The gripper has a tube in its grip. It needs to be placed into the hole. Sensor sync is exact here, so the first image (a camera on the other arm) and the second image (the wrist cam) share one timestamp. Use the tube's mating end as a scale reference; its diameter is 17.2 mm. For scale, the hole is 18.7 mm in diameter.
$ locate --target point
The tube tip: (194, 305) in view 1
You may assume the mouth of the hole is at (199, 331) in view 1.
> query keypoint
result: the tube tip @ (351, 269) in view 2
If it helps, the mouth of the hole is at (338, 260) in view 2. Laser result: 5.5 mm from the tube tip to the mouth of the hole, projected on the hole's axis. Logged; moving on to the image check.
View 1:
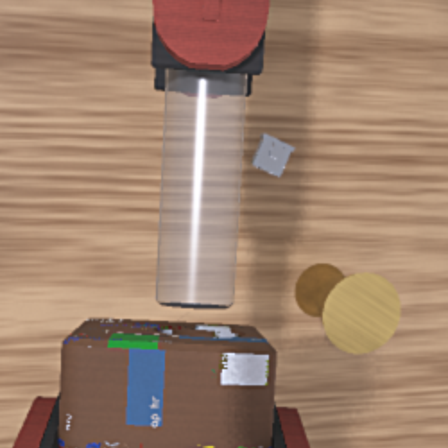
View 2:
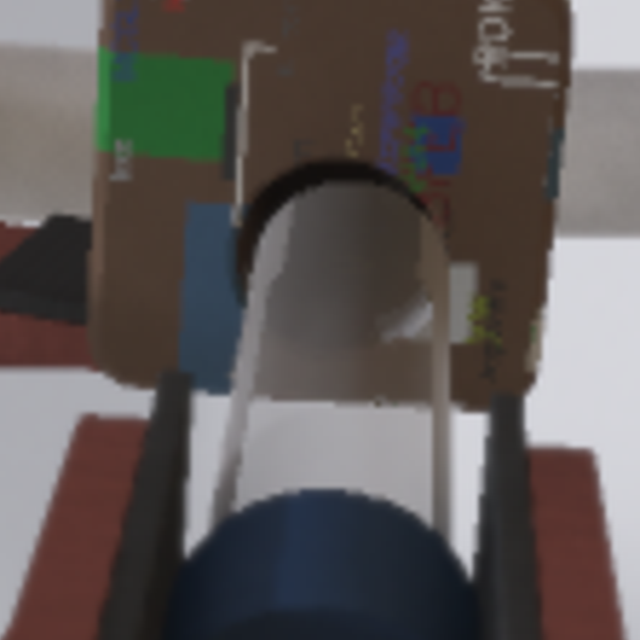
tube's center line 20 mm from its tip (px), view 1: (199, 213)
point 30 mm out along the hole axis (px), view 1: (207, 192)
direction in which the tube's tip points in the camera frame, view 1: [-0.06, 0.99, 0.10]
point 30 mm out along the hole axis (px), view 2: (325, 403)
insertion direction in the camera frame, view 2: [-0.05, -0.34, 0.94]
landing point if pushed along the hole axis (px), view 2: (353, 246)
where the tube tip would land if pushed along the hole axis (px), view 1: (193, 330)
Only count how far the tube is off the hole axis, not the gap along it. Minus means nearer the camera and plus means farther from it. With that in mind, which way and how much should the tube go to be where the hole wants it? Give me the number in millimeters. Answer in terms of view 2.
+1.5 mm
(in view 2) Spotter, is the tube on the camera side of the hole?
Yes
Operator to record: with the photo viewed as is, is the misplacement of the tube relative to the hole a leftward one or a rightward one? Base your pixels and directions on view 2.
Rightward
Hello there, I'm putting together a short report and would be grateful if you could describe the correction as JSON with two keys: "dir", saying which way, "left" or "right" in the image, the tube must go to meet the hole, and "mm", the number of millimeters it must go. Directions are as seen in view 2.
{"dir": "left", "mm": 1.3}
